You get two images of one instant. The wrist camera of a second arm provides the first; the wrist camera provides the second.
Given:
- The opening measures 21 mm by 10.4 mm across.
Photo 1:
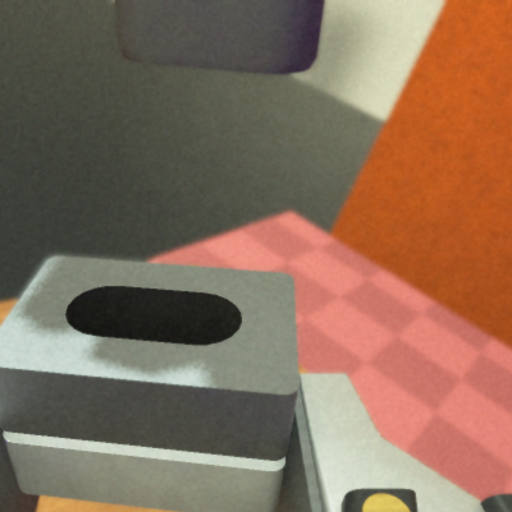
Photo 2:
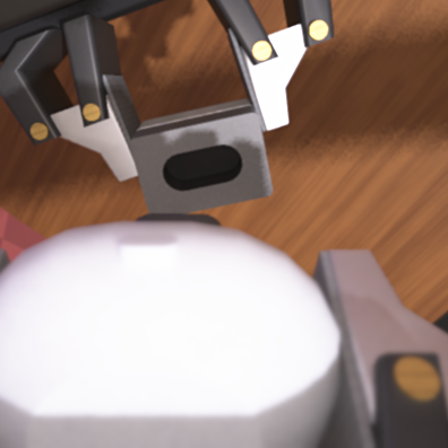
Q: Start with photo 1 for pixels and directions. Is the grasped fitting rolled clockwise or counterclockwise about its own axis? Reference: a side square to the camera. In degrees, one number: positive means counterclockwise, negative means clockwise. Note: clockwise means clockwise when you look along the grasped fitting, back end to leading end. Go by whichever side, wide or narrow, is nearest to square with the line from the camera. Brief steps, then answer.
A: Across its leading end, its midline runs from (128, 52) to (308, 68)
Square to the camera, that would run from (119, 57) to (309, 62)
So it's rolled about 19° clockwise
Answer: -19
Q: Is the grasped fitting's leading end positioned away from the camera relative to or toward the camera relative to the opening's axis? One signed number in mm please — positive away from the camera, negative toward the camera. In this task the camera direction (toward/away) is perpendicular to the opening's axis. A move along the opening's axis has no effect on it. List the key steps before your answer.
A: Photo 1: leading end at (214, 60), opening at (153, 313)
Photo 2: leading end at (177, 231), opening at (202, 168)
Let g be the gap along the axis, d the offset away from photo 1's camera, and s the offset to the right in photo 1
s ≈ 6.4 mm
In photo 1 it looks 23.3 mm out along the axis: 0.8 g + 0.59 d - 0.04 s = 23.3
In photo 2 it looks 13.2 mm out along the axis: 0.3 g + 0.87 d + 0.38 s = 13.2
Solving: g = 27.2 mm, d = 3.0 mm
Answer: 3.0
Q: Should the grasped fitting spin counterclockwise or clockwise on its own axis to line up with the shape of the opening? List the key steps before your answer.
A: Across its leading end, its midline runs from (128, 52) to (308, 68)
Matched to the opening, that would run from (120, 56) to (310, 64)
So it's rolled about 13° clockwise
Answer: Counterclockwise
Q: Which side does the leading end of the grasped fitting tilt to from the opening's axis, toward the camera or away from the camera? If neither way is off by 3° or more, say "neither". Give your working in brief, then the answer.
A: If it were straight, the grasped fitting would be seen about 79° from end-on
It's seen about 79° from end-on
Its back end leans 79 - 79 = 0°
Answer: neither
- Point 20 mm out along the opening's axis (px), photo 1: (146, 145)
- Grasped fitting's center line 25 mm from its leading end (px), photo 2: (167, 299)
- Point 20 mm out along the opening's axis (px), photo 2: (201, 195)
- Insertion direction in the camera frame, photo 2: [-0.02, -0.33, 0.94]
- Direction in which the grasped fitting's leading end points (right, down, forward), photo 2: [-0.02, -0.33, 0.94]
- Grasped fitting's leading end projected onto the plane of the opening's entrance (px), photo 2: (183, 186)
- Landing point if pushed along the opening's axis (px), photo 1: (206, 298)
